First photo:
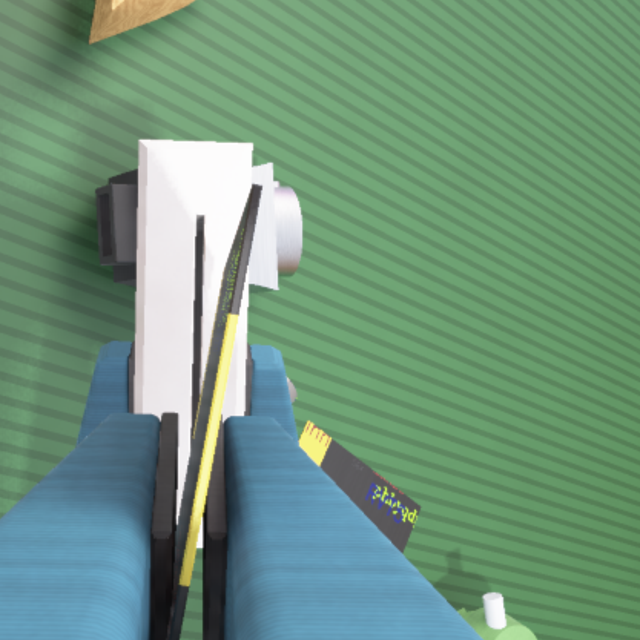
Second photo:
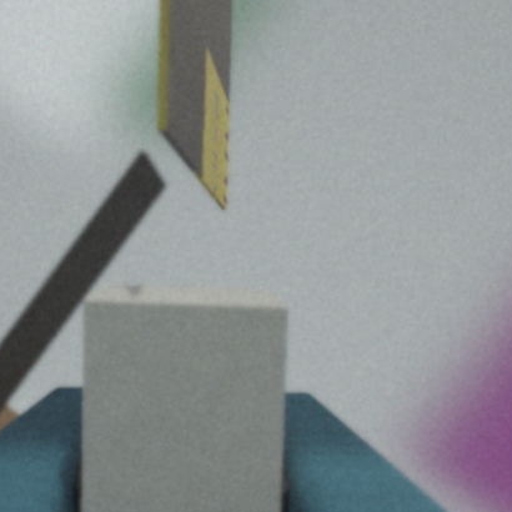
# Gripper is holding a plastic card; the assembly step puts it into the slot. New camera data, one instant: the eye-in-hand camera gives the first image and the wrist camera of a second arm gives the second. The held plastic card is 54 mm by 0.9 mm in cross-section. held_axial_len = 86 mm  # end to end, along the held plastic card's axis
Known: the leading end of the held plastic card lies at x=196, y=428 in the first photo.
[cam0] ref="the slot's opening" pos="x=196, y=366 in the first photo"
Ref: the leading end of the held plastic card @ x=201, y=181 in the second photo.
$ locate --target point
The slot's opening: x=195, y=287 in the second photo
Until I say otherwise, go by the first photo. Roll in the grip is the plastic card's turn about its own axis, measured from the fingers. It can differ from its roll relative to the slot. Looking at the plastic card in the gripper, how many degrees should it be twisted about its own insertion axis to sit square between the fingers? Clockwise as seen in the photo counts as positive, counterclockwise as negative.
-9°
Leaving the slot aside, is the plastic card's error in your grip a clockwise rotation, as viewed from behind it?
Yes
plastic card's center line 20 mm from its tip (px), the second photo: x=204, y=17
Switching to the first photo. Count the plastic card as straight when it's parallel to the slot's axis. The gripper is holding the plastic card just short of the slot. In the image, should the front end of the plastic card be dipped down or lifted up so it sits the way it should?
up
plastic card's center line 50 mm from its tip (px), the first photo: x=197, y=460
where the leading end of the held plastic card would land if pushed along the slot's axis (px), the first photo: x=196, y=420
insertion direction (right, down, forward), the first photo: [-0.04, -0.10, 0.99]
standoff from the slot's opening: 13.4 mm
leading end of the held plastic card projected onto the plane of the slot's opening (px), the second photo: x=198, y=287
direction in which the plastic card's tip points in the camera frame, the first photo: [-0.04, -0.06, 1.00]
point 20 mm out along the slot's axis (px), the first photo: x=196, y=372
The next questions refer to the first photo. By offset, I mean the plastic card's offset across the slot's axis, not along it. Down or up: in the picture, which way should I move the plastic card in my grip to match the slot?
up
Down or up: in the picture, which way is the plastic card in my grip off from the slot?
down
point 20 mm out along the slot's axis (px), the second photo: x=199, y=141
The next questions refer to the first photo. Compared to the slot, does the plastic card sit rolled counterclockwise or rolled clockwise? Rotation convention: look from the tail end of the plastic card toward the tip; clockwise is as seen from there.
clockwise
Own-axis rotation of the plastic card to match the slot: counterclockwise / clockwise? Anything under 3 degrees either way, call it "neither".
counterclockwise
